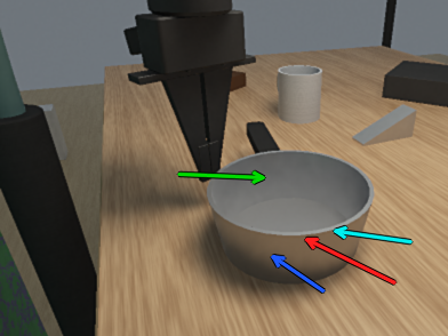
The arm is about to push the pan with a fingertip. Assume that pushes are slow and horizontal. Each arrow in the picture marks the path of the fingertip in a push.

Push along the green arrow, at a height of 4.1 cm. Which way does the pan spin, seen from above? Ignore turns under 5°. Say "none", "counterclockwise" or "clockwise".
clockwise
